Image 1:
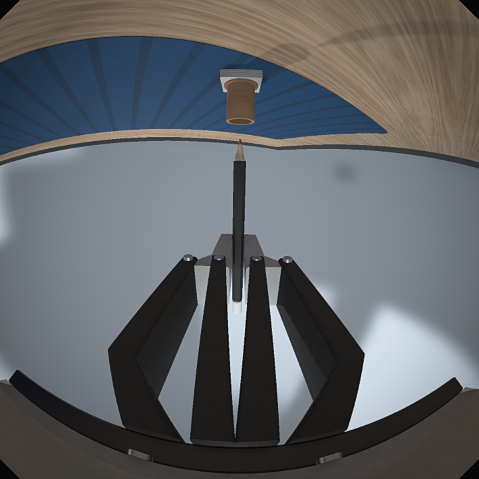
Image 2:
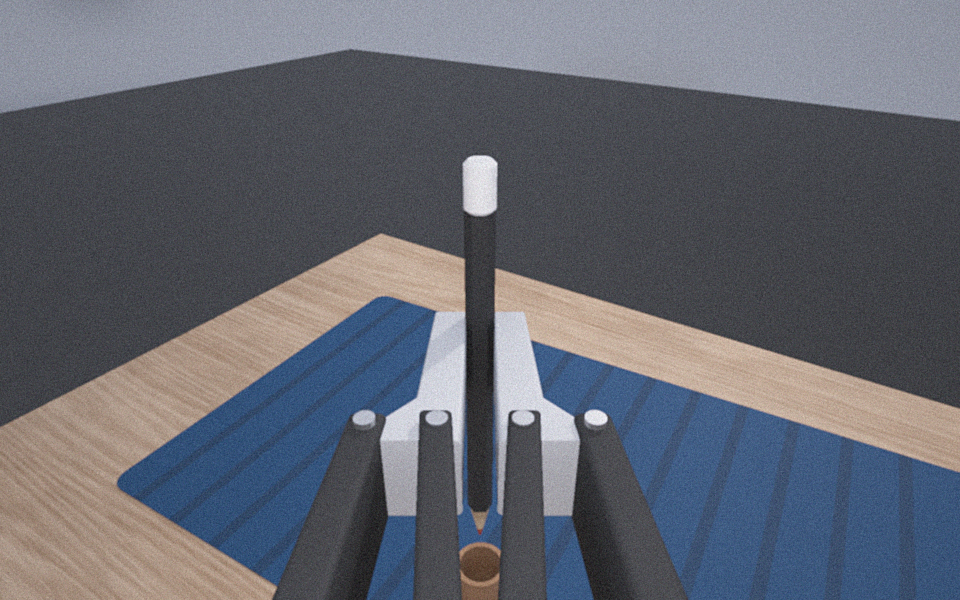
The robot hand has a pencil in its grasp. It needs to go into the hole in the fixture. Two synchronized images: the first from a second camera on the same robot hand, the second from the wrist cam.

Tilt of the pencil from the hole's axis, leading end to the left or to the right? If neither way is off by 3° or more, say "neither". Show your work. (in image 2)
Leading end at (479, 533)
50 mm back along its center line: (479, 420)
If it were straight, that would be at (479, 420)
The difference has a component of 0.0 px to the left
At about 3.34 px/mm, that's 0.0 / 3.34 = 0.0 mm
Its back end leans asin(0.0 / 50) = 0° that way
Answer: neither
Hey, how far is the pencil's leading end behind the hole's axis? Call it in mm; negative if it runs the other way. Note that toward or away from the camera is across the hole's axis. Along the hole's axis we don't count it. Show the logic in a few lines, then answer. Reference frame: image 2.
Image 2: leading end at (479, 533), hole at (480, 563)
Image 1: leading end at (240, 139), hole at (240, 121)
Let g be the gap along the axis, d the offset away from image 2's camera, and s the offset to the right in image 2
s ≈ -0.2 mm
In image 2 it looks 9.3 mm out along the axis: 0.6 g + 0.8 d = 9.3
In image 1 it looks 11.6 mm out along the axis: 0.97 g + 0.25 d = 11.6
Solving: g = 11.1 mm, d = 3.3 mm
Answer: 3.3
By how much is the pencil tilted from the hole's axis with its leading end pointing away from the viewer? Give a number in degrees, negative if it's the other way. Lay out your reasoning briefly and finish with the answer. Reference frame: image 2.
Leading end at (479, 533)
50 mm back along its center line: (479, 420)
If it were straight, that would be at (479, 420)
The difference has a component of 0.0 px toward the viewer
At about 2.23 px/mm, that's 0.0 / 2.23 = 0.0 mm
Its back end leans asin(0.0 / 50) = 0° that way
Answer: 0
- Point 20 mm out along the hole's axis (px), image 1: (239, 152)
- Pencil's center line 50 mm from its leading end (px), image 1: (238, 215)
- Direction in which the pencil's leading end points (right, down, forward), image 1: [0.02, -0.95, -0.32]
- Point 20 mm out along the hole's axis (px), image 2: (480, 523)
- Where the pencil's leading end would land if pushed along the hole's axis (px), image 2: (479, 555)
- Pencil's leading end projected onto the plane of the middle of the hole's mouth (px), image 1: (240, 122)
